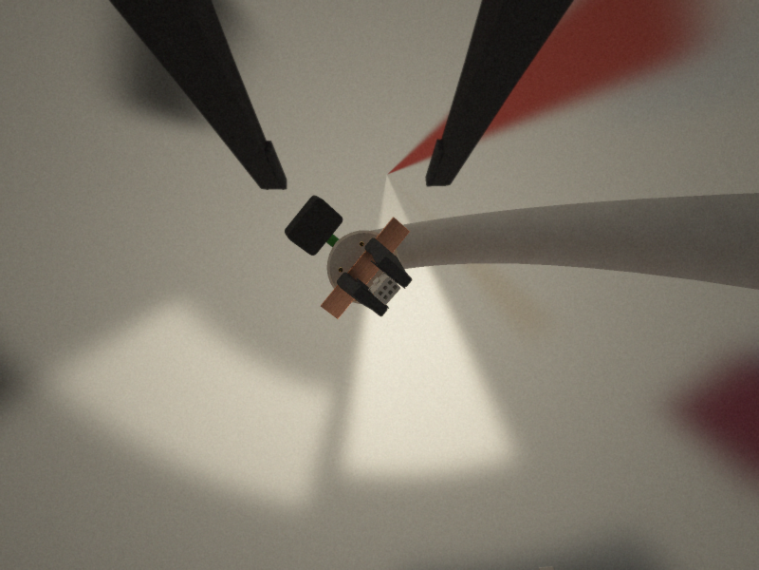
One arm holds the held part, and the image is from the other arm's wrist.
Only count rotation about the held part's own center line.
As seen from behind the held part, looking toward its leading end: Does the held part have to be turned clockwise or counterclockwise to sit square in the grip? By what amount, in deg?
2° clockwise
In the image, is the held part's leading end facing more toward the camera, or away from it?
Toward
